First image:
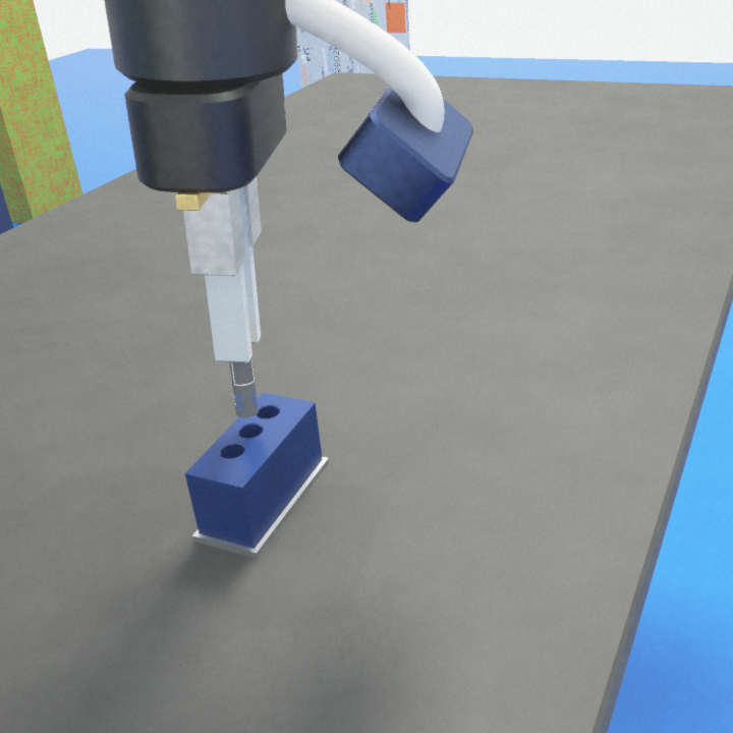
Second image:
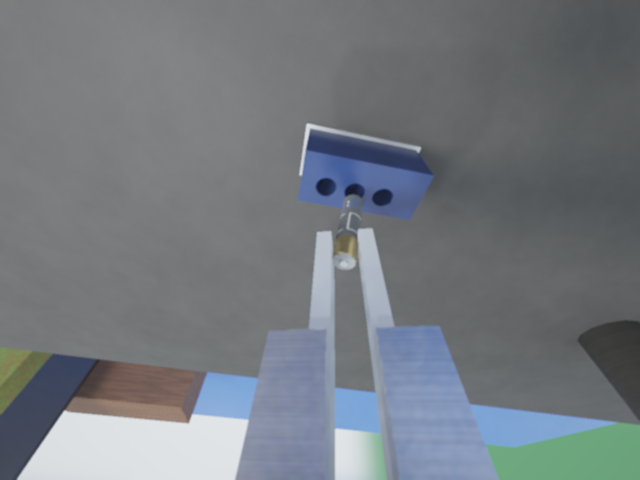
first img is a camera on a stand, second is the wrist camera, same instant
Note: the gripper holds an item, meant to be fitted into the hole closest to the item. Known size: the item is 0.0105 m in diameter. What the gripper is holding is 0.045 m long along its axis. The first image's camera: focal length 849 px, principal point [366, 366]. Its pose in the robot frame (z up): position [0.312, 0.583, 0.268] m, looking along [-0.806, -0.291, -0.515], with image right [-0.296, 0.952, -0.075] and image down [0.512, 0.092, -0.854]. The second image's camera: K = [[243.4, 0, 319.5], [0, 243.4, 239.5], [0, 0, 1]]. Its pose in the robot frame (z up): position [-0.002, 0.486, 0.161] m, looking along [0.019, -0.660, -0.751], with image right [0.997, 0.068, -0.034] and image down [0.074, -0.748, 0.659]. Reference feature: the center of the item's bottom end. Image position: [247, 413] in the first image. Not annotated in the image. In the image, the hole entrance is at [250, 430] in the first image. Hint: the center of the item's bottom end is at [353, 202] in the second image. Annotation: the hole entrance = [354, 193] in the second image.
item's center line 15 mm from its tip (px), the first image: [243, 384]
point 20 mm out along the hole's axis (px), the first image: [244, 395]
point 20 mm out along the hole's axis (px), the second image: [357, 213]
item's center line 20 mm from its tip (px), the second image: [349, 225]
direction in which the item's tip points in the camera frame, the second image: [0.19, -0.67, 0.72]
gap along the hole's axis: 9 mm
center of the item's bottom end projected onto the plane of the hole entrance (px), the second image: [352, 194]
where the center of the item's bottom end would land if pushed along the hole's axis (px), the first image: [250, 428]
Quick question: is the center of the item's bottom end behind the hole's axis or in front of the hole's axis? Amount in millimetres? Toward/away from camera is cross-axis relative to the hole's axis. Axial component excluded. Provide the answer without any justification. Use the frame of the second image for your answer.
0 mm
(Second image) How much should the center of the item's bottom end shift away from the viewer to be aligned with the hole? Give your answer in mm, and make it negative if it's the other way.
0
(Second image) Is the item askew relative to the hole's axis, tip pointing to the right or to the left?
right
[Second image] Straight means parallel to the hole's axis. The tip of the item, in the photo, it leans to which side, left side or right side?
right
